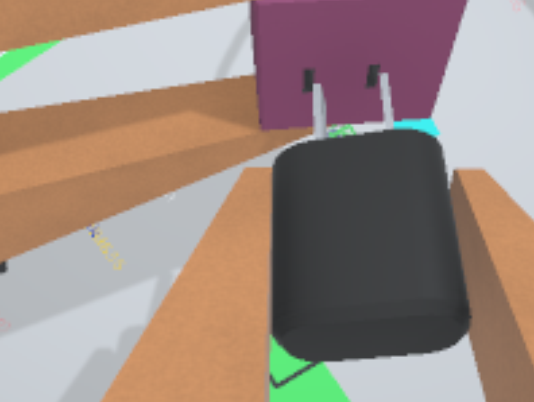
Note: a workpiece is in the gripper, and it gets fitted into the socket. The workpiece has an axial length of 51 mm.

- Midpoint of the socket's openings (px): (340, 78)
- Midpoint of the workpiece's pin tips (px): (351, 88)
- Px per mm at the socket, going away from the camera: 3.3
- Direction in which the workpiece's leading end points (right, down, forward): [-0.01, -0.83, 0.56]
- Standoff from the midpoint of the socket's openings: 3.7 mm
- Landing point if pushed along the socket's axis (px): (349, 73)
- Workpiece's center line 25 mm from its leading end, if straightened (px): (372, 200)

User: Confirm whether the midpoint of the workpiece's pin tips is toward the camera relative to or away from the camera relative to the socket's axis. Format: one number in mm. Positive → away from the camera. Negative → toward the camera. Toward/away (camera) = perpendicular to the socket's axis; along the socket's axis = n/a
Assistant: -0.9

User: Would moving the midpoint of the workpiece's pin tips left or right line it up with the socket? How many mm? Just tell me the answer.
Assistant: Left, 1.8 mm

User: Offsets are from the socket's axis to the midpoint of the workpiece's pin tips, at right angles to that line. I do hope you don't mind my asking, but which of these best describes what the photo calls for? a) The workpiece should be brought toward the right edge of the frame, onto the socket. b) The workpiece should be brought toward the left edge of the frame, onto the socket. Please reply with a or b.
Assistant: b

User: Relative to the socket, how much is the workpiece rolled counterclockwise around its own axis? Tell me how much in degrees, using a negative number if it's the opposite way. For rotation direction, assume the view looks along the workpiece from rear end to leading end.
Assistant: 12

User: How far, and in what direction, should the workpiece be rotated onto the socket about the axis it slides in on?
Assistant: 12 degrees clockwise

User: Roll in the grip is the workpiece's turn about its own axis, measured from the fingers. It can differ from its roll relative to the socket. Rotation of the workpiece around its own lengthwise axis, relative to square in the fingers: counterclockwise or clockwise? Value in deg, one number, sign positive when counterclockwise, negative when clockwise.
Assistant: 12

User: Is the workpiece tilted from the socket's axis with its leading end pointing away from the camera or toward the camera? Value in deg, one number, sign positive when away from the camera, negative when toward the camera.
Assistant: 5

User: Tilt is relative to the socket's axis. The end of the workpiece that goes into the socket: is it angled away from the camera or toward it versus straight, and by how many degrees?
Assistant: Away from the camera, 5°

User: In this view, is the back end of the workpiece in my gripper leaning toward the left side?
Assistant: Yes

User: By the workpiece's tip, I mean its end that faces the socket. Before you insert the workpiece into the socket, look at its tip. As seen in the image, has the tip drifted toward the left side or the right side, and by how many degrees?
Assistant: The right side, 4 degrees
